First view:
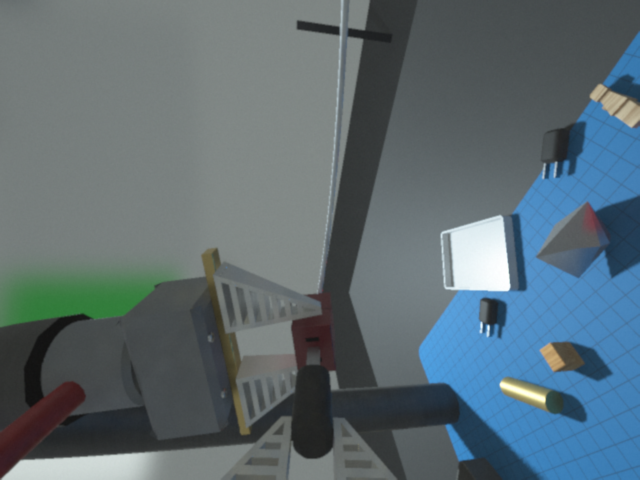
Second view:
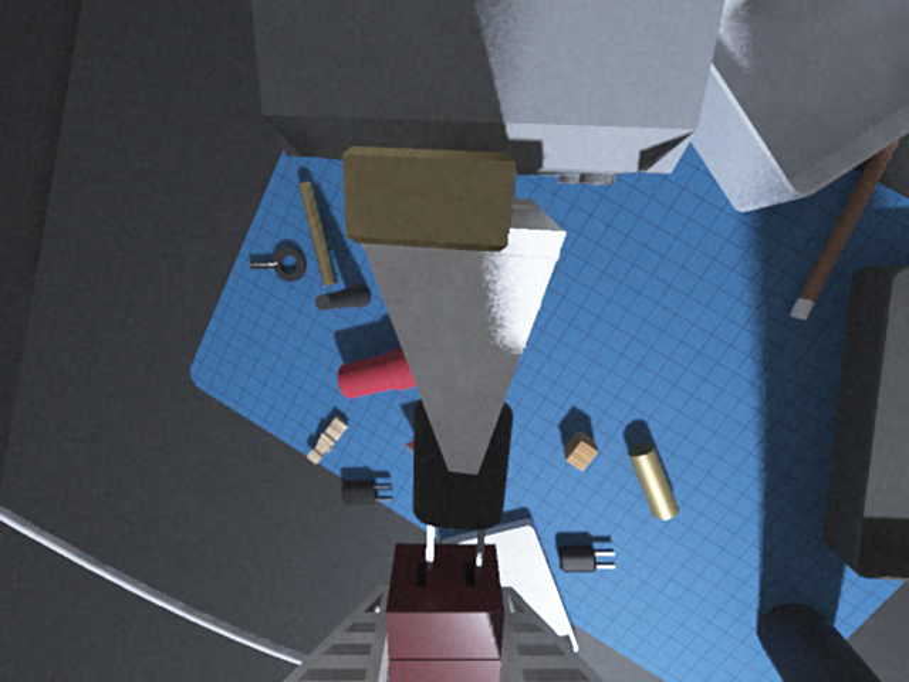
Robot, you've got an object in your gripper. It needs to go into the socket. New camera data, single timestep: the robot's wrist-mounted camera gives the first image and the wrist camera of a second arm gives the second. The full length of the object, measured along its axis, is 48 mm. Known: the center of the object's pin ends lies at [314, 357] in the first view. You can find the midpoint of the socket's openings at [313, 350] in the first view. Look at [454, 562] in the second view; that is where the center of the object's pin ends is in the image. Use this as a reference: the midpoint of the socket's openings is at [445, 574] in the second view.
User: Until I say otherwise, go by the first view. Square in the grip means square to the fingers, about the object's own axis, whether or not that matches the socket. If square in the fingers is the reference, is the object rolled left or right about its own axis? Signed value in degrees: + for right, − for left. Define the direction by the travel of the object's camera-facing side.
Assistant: -5
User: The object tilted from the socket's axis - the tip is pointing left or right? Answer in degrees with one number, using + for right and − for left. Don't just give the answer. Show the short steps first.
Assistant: Tip at [314, 357]
30 mm back along its center line: [313, 403]
If it were straight, that would be at [311, 402]
The difference has a component of 2.0 px right
At about 2.32 px/mm, that's 2.0 / 2.32 = 0.9 mm
Its tail end leans asin(0.9 / 30) = 2° that way, so its tip points left
Answer: -2
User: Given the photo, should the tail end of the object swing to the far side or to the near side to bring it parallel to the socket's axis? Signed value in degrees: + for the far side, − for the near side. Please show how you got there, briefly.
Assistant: If it were straight, the object would be seen about 36° from end-on
It's seen about 38° from end-on
Its tail end leans 38 - 36 = 2° to the far side, so its tip points to the near side
Answer: -2
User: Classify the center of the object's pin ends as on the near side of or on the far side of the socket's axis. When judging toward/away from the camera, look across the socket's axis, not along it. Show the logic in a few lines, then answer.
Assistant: The first view: tip at [314, 357], socket at [313, 350]
The second view: tip at [454, 562], socket at [445, 574]
Let g be the gap along the axis, d the offset away from the first view's camera, and s the offset to the right in the first view
s ≈ 0.8 mm
In the first view it looks 3.9 mm out along the axis: 0.57 g + 0.82 d = 3.9
In the second view it looks 2.6 mm out along the axis: 0.64 g - 0.14 d + 0.75 s = 2.6
Solving: g = 3.6 mm, d = 2.2 mm
Answer: Far side
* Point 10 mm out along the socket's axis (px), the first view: [312, 362]
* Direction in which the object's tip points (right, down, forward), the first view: [0.00, -0.29, 0.96]
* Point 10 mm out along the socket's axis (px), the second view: [445, 545]
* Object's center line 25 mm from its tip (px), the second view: [459, 484]
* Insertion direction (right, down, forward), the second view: [-0.02, 0.93, 0.37]
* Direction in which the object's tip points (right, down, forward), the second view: [-0.05, 0.94, 0.35]
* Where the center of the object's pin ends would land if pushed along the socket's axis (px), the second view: [454, 572]
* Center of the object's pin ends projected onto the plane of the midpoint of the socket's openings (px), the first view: [314, 353]
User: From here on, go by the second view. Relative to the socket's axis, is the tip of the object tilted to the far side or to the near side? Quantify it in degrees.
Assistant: Near side, 1°
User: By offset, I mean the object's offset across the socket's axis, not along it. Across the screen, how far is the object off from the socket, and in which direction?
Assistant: 2.3 mm to the right
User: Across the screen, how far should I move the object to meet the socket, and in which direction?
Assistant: 2.3 mm to the left
